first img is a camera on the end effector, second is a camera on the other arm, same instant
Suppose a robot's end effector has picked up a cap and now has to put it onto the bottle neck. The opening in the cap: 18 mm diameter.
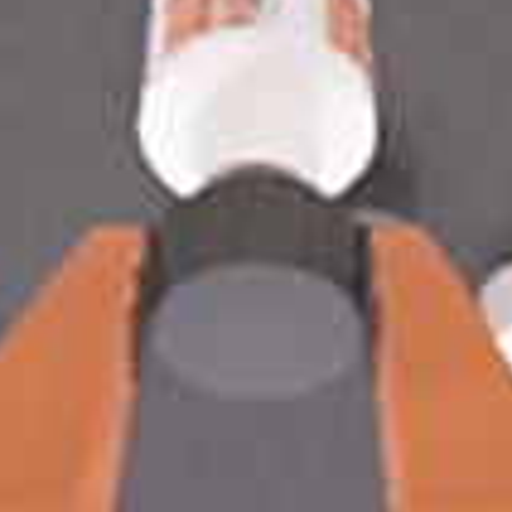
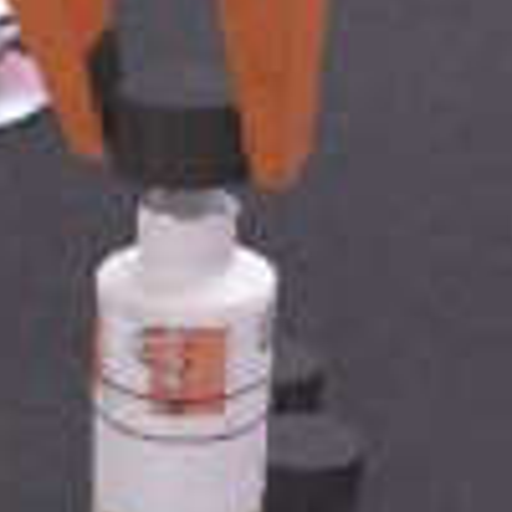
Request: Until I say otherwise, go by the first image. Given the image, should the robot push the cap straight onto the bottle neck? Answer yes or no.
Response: Yes. It's lined up and straight, so push it straight on.
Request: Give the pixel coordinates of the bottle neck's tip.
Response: (256, 204)
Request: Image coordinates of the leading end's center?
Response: (258, 241)
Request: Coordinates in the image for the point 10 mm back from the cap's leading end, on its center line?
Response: (257, 305)
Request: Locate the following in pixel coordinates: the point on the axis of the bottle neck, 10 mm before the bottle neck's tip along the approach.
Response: (255, 264)
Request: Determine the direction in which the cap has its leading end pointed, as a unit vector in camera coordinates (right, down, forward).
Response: [0.00, -0.65, 0.76]
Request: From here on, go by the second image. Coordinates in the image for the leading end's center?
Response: (187, 167)
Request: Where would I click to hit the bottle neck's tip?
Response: (188, 202)
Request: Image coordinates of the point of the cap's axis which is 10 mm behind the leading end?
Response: (189, 110)
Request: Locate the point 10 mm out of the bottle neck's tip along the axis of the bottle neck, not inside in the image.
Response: (190, 146)
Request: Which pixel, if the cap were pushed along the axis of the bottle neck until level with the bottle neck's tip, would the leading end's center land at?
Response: (186, 202)
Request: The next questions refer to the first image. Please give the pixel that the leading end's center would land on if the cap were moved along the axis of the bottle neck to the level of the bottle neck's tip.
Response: (259, 204)
